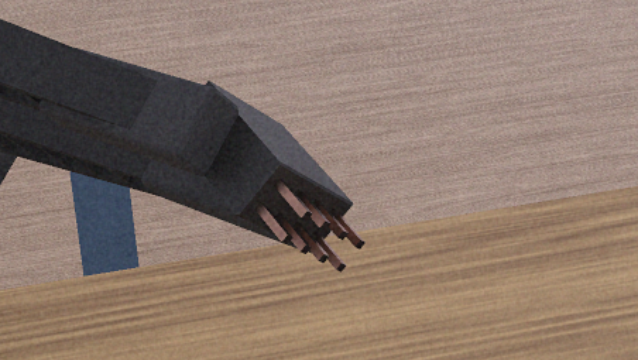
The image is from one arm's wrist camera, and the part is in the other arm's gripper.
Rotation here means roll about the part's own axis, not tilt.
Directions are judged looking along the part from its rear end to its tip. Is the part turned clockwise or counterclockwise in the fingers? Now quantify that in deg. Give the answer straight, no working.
6.6° clockwise
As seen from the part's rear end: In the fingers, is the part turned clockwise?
yes
